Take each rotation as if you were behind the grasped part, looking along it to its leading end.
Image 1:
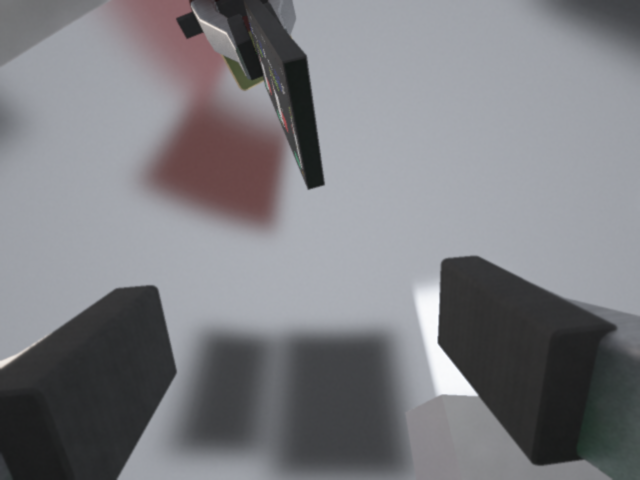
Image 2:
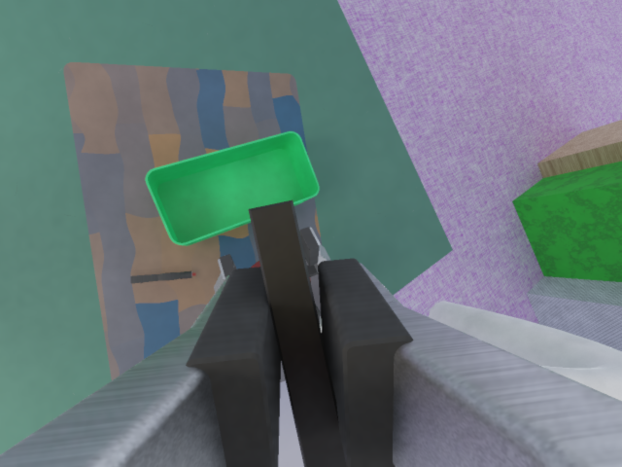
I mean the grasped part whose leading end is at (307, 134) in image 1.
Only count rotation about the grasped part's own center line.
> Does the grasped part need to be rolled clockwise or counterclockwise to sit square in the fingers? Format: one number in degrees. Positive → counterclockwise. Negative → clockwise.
-7
